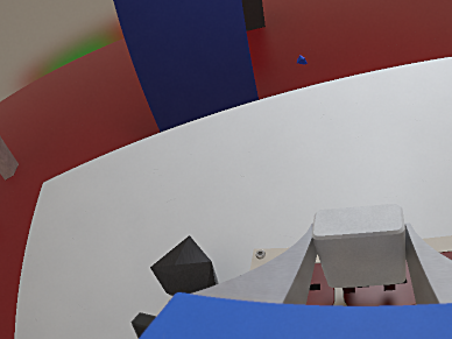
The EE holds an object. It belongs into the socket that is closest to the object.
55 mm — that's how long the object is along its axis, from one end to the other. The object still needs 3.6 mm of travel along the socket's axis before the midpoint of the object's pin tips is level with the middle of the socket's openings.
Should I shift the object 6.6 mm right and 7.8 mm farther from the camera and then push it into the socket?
No. Swing the object's back end 6° right, pivoting on its tip. Turn it 5° counterclockwise, as seen from its back end. Then make that move, and push it straight in.
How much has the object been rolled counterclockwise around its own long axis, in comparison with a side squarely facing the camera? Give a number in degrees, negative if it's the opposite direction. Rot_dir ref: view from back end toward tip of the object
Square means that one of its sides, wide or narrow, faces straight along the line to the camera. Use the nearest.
-7
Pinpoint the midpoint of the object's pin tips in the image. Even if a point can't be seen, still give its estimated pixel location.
[369, 289]
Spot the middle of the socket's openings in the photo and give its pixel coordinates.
[382, 282]
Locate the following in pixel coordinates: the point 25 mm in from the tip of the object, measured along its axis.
[364, 262]
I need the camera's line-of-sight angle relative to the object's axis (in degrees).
33
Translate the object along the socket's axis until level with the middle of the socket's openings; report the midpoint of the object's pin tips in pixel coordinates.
[369, 293]
